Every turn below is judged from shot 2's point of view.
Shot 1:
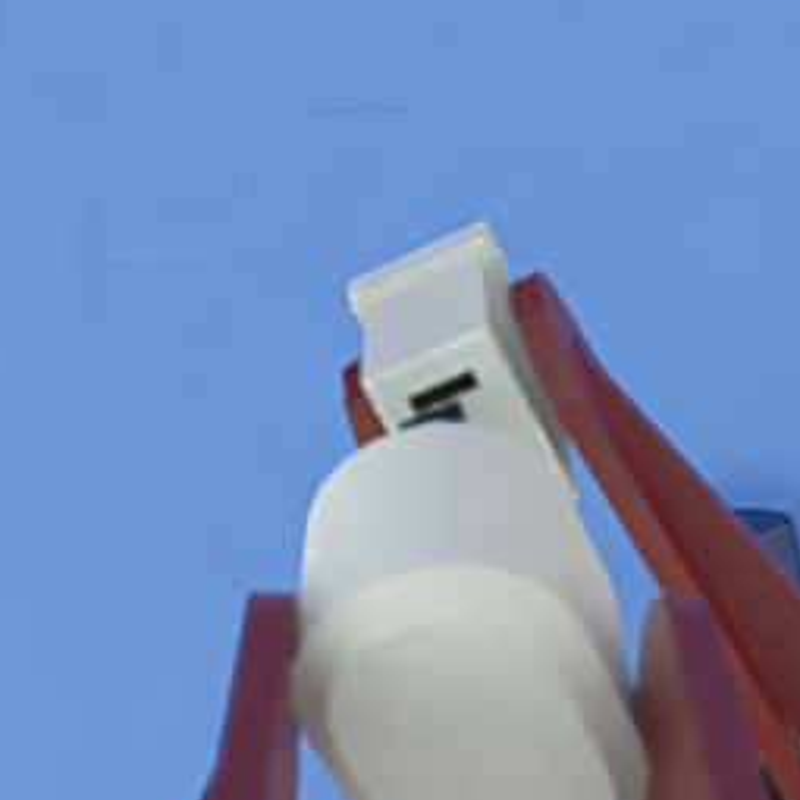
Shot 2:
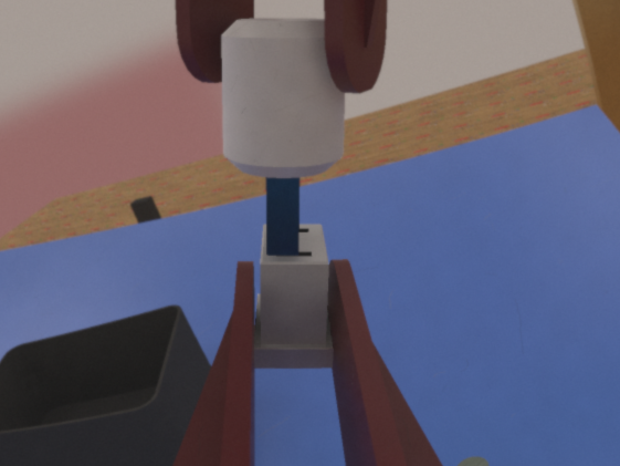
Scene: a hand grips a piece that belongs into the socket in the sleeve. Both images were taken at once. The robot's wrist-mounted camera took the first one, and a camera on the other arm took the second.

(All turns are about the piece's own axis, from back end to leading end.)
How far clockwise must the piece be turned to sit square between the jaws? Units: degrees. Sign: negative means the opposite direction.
26

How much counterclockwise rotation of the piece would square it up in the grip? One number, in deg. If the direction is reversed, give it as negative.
-26
